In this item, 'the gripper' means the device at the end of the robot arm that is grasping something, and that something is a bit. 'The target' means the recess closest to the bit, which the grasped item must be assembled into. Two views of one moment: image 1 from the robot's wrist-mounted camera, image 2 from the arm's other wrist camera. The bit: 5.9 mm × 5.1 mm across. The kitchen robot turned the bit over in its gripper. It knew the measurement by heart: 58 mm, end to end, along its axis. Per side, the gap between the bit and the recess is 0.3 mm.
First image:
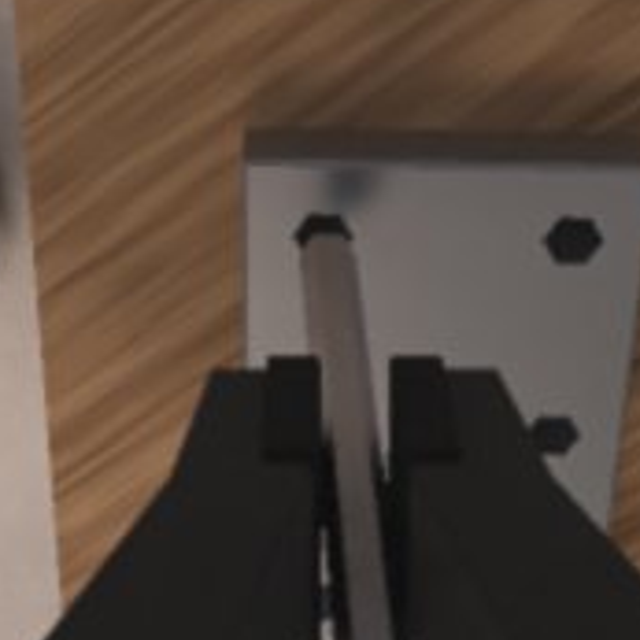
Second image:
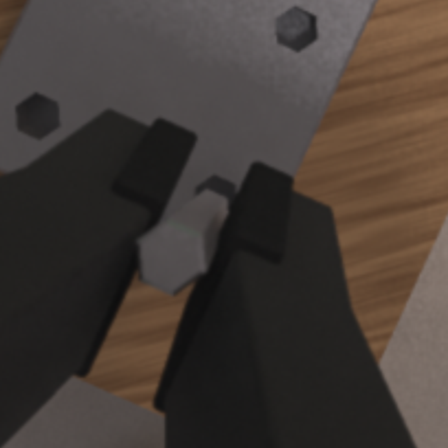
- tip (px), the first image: (327,252)
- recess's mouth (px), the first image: (323,237)
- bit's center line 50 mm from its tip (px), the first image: (367,618)
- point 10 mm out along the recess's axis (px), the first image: (323,285)
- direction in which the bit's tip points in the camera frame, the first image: [-0.06, -0.58, 0.81]
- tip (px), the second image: (208,211)
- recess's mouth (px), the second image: (216,198)
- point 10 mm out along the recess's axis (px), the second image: (213,211)
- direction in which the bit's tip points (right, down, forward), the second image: [-0.08, 0.14, 0.99]
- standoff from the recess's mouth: 5.2 mm
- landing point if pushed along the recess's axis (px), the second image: (210,204)
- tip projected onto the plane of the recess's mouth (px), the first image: (326,228)
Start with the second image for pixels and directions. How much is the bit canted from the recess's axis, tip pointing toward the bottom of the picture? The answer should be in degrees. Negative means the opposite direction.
7
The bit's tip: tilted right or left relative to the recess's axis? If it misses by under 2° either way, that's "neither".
neither
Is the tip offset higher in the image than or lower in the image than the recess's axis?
lower
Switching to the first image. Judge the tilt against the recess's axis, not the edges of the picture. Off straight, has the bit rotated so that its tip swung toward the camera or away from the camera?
Toward the camera
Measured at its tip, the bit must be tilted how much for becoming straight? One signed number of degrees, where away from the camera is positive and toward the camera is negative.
+6°
